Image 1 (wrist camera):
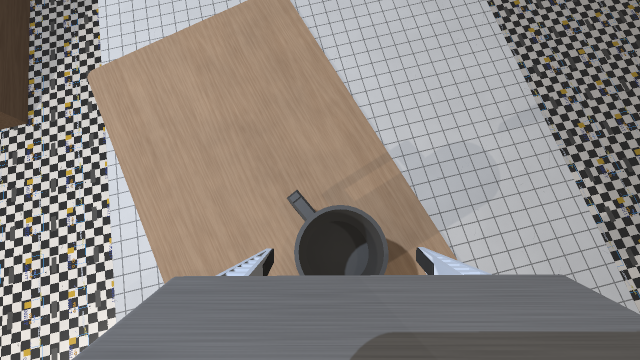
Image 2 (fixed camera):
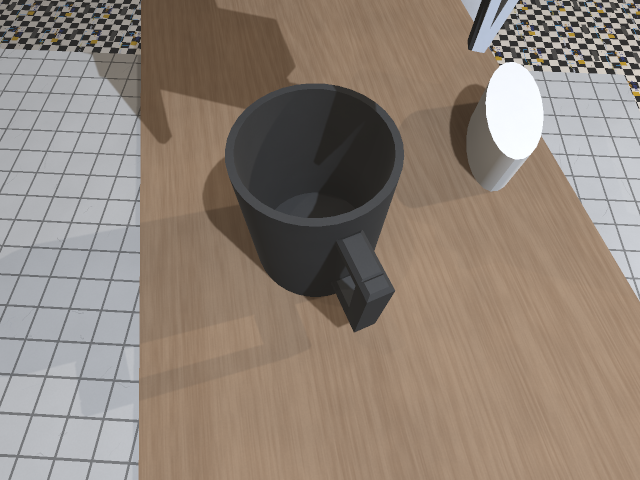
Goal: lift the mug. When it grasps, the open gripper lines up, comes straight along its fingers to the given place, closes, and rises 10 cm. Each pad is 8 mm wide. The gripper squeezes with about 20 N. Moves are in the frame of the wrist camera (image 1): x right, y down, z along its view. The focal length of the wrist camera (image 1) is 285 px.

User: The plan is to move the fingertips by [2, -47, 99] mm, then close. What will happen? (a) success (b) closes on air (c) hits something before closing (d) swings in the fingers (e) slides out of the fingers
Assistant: b
